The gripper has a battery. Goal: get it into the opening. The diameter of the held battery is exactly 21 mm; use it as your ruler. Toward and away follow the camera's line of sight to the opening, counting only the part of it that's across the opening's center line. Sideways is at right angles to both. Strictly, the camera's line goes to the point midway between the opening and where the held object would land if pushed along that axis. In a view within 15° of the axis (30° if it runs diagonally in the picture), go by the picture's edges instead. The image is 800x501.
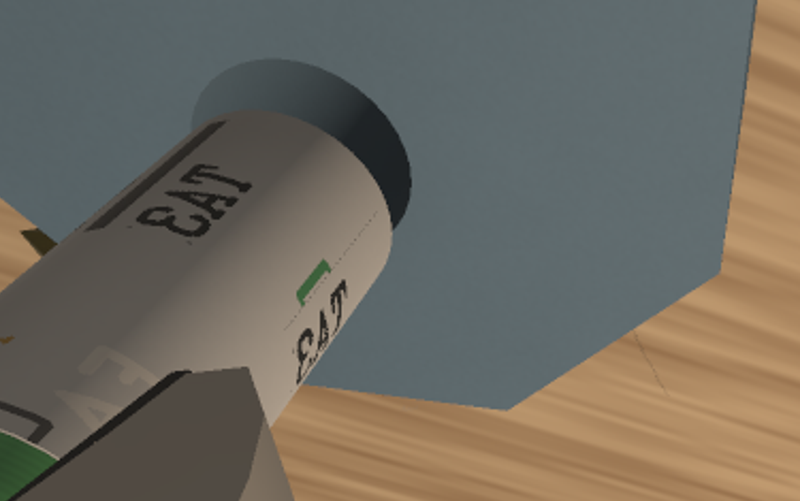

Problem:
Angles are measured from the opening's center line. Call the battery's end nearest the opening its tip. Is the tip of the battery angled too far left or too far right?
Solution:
Too far right
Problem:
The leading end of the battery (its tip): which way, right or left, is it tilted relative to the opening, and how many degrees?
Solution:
Right, 2.6°
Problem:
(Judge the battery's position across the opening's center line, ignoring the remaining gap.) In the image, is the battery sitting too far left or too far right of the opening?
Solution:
Right
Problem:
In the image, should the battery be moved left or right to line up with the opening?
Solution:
Left
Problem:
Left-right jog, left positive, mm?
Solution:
1.5 mm
